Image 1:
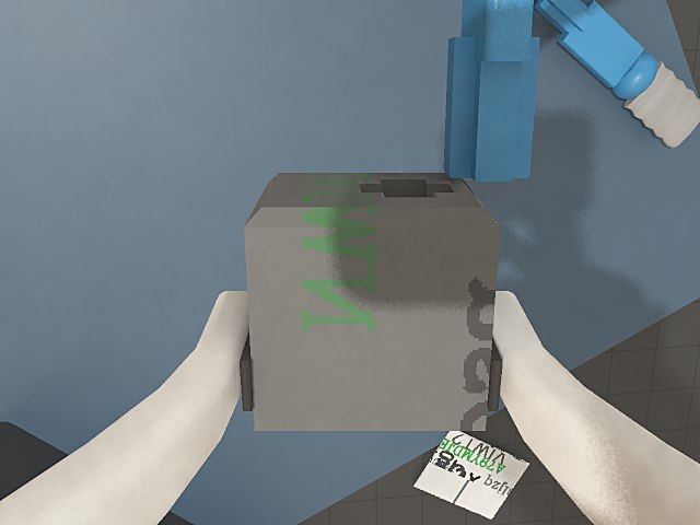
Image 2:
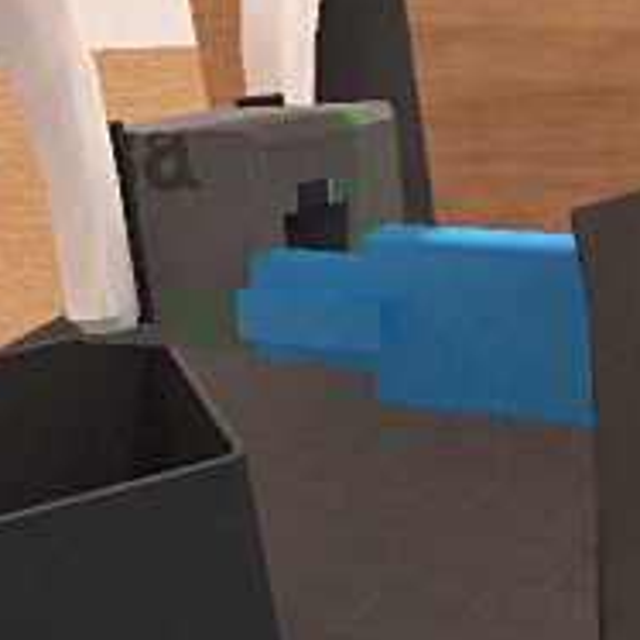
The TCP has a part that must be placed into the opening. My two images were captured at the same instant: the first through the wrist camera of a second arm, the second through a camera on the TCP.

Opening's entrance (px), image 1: [406, 186]
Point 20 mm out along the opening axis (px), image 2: [471, 236]
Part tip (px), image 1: [485, 175]
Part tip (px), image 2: [266, 302]
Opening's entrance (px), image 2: [319, 235]
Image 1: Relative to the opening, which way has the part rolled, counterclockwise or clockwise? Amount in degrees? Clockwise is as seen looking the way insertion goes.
1° counterclockwise
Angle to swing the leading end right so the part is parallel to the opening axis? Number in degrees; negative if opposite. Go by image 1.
0
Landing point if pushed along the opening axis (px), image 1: [485, 178]
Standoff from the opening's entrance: 0.4 mm
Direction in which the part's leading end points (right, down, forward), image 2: [-0.84, -0.09, 0.54]
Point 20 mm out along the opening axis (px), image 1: [410, 28]
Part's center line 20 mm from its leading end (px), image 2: [423, 317]
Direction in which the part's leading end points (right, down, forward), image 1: [0.00, 0.96, 0.27]
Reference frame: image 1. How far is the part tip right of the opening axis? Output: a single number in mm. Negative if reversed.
10.7
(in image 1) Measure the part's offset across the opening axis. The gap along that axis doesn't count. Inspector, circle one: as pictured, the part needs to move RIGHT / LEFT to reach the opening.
Left
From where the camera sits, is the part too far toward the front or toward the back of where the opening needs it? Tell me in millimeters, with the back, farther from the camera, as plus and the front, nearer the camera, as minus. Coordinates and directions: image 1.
+7.0 mm
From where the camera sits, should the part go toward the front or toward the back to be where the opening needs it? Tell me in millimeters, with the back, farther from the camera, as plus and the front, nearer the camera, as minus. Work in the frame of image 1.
-7.0 mm
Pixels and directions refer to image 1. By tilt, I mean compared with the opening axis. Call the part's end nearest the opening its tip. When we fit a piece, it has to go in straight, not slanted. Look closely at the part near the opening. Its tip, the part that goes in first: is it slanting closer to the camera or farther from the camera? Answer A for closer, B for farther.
A
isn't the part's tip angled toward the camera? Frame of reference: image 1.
yes
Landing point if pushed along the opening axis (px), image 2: [263, 302]
